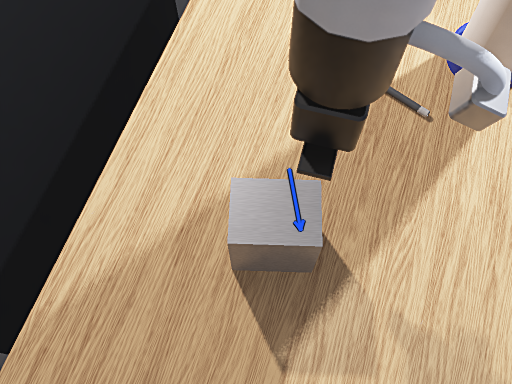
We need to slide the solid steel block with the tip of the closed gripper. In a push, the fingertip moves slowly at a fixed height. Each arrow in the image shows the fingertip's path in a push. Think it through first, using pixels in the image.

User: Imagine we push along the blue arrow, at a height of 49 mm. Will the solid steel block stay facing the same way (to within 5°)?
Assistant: Center of mass: (273, 228)
Path: (289, 169) to (300, 229)
Looking along the push, its line passes 23 mm left of the center of mass.
Pushing on the left turns it clockwise.
Answer: No
